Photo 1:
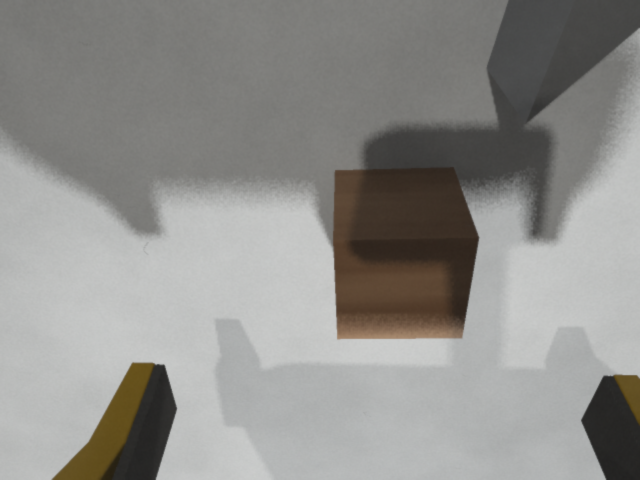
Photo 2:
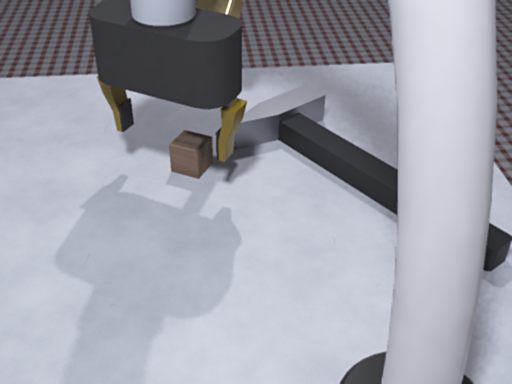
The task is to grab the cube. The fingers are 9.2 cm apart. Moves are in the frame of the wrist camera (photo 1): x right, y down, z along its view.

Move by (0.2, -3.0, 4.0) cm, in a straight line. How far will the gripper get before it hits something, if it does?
About 3.9 cm
